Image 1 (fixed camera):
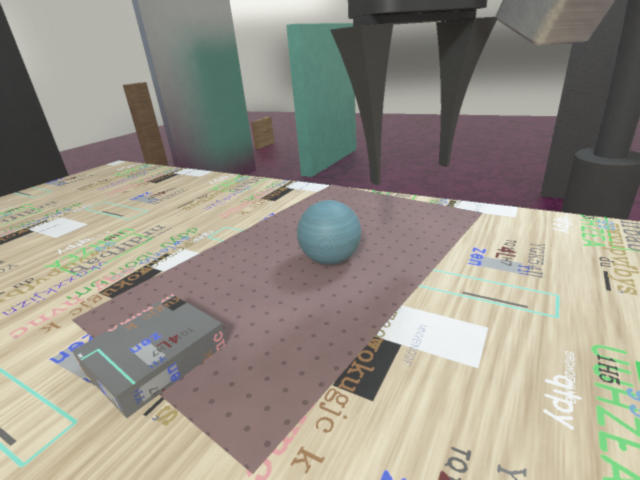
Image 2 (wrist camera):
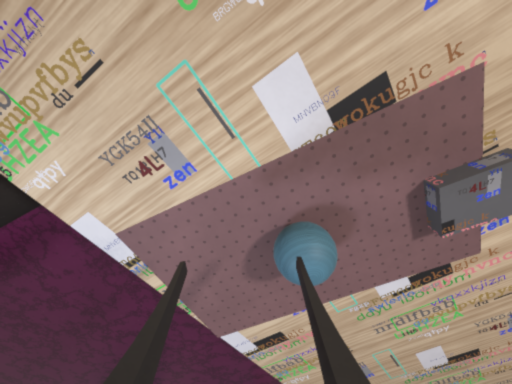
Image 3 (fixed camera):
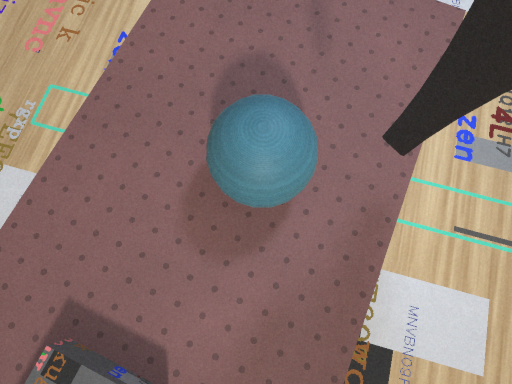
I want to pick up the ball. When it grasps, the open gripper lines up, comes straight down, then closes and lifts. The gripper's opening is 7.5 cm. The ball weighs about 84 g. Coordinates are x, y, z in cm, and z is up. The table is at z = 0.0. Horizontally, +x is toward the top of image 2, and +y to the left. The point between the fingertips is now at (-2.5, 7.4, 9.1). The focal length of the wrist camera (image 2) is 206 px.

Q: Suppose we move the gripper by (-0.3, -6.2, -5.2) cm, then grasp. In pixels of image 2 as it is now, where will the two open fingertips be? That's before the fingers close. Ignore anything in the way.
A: (269, 223) and (351, 220)

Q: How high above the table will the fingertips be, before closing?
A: 4.0 cm

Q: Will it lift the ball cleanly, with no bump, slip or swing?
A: No.

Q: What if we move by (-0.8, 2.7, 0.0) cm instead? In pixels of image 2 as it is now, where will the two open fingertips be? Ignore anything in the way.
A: (149, 275) and (256, 270)

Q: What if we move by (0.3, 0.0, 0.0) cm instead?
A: (185, 262) and (296, 257)
